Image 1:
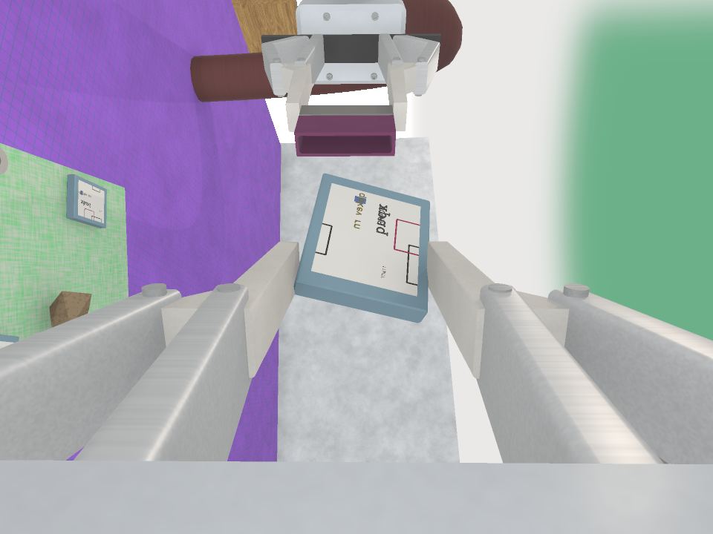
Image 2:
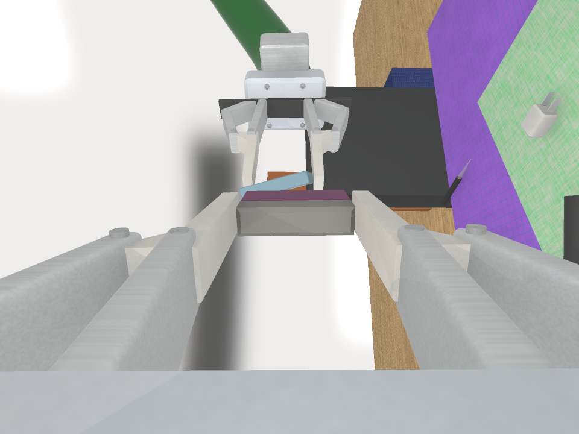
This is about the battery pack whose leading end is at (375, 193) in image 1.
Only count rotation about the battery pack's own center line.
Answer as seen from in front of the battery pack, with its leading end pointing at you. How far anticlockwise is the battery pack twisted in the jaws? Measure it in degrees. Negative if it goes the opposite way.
14
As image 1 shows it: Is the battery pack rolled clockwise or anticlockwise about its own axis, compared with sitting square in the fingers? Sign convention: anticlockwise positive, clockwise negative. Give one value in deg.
-14
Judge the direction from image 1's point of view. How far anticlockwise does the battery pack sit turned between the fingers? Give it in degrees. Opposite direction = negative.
-14
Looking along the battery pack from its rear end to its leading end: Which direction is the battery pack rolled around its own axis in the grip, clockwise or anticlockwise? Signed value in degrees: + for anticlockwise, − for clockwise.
-14
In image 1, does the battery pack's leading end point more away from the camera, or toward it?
away
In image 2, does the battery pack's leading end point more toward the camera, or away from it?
toward
